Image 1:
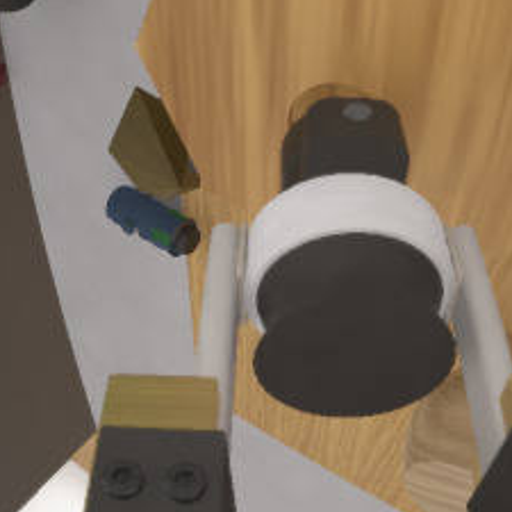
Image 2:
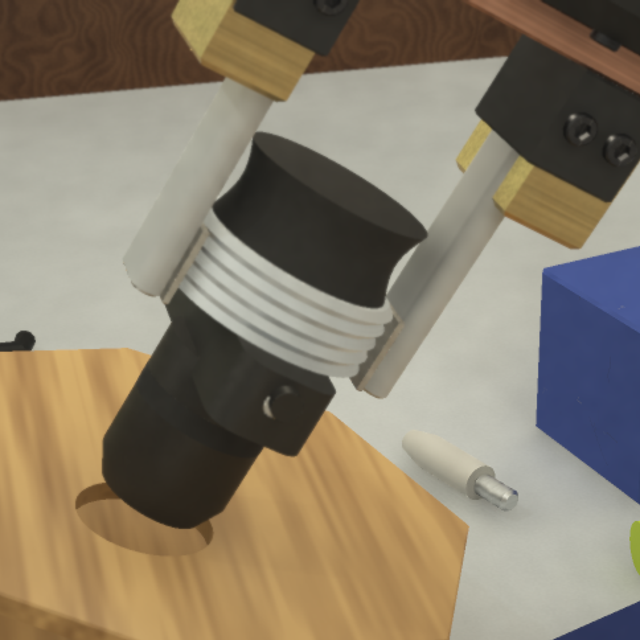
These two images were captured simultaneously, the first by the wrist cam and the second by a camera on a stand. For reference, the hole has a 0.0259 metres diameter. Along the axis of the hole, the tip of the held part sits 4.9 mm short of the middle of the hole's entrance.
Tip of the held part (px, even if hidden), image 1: (334, 140)
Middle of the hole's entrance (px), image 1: (338, 129)
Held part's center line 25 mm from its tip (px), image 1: (341, 206)
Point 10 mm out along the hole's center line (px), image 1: (329, 151)
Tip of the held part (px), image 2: (150, 494)
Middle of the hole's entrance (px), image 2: (144, 517)
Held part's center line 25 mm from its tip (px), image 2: (219, 382)
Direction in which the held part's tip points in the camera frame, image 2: [-0.46, 0.81, 0.35]
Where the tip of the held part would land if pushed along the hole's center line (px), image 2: (144, 517)
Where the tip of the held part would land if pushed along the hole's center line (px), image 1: (338, 129)

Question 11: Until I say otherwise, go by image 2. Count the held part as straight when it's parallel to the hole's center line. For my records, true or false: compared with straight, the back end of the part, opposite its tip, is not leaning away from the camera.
False

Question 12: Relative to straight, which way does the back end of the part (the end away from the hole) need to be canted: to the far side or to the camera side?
Camera side

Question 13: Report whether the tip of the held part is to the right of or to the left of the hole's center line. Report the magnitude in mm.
0.0 mm

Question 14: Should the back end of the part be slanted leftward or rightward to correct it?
It should be slanted leftward.

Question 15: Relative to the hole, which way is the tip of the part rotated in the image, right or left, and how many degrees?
Left, 15.3 degrees
